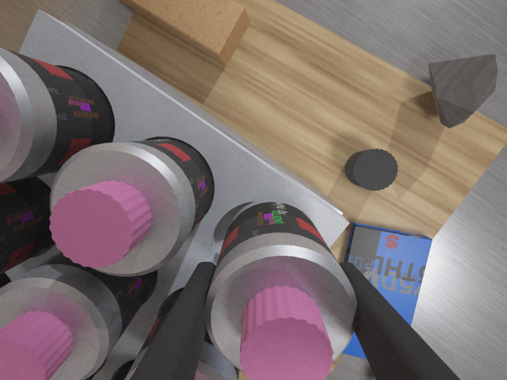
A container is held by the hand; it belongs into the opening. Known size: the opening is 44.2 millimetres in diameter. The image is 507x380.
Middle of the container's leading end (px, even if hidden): [270, 241]
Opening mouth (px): [258, 246]
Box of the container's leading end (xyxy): [230, 201, 311, 278]
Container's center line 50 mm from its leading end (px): [280, 311]
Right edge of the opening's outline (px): [305, 243]
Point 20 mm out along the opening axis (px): [258, 267]
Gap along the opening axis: 1.3 mm
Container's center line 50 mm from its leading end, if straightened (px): [280, 311]
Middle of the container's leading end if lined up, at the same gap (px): [258, 248]
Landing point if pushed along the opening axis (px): [270, 240]
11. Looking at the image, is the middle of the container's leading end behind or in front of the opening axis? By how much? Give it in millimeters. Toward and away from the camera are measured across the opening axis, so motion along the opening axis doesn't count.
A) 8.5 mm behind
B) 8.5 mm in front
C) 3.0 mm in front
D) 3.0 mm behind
C
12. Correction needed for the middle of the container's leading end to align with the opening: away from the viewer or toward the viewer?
Away
